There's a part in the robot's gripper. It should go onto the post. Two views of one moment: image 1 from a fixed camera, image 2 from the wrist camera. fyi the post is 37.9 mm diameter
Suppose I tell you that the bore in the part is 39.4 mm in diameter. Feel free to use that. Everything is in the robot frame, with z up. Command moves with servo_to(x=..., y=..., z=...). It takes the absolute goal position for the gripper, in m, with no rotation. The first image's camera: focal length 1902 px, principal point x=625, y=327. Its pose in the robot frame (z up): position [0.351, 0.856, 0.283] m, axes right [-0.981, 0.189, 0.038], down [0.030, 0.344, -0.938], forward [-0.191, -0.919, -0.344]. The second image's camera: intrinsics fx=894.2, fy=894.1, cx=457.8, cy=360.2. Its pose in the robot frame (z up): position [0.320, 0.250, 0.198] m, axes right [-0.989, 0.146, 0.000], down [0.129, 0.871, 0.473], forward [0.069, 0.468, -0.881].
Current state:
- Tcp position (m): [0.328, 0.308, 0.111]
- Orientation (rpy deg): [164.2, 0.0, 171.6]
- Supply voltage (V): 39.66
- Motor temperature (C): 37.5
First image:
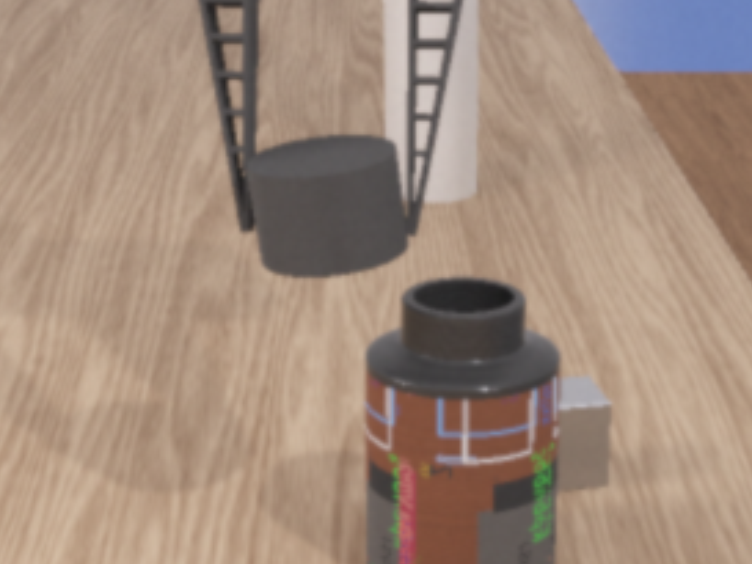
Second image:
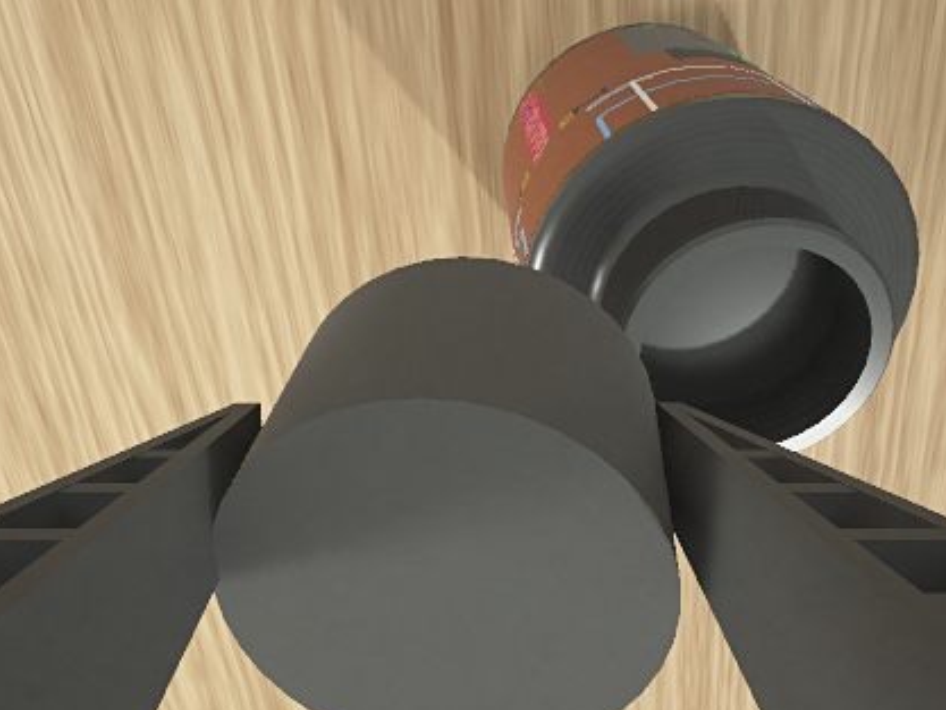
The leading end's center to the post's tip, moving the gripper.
servo_to(x=0.290, y=0.311, z=0.097)
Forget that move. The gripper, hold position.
servo_to(x=0.328, y=0.308, z=0.111)
